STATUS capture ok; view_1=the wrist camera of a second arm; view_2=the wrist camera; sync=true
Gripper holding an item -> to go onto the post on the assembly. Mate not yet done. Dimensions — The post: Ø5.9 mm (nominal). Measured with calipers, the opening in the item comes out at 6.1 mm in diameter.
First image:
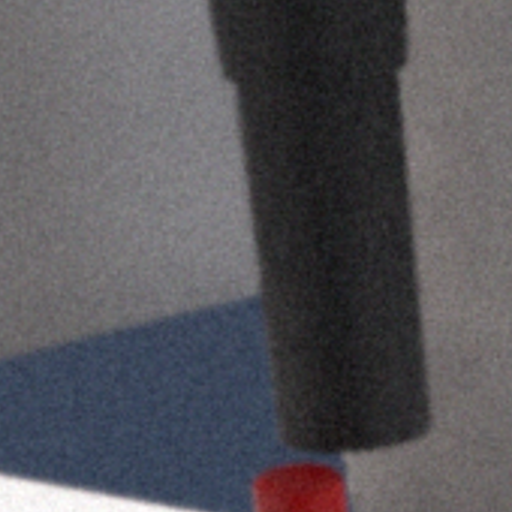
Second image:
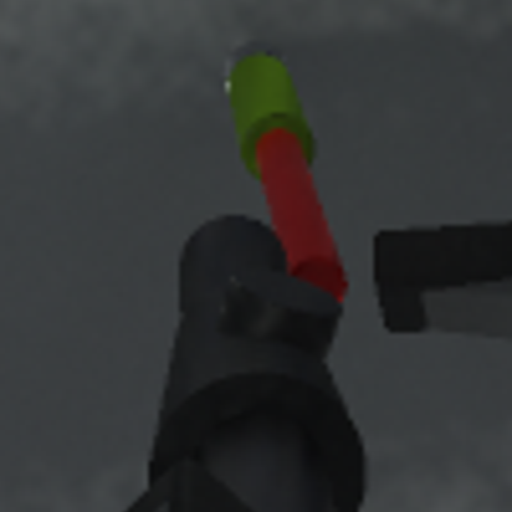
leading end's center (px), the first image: [356, 435]
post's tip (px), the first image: [297, 472]
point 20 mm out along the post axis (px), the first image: [263, 153]
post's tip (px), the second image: [317, 287]
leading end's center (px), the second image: [233, 266]
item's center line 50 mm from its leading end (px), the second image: [256, 467]
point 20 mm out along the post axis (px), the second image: [336, 351]
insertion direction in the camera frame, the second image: [-0.06, -0.15, 0.99]
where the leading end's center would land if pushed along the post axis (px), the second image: [233, 266]
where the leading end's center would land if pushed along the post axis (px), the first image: [356, 438]
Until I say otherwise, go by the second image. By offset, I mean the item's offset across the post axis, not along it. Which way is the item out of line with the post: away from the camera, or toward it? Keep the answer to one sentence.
It is out of line toward the camera.
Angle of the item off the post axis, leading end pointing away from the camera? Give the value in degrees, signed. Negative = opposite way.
-1
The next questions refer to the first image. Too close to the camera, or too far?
Too far.
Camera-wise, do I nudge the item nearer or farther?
nearer
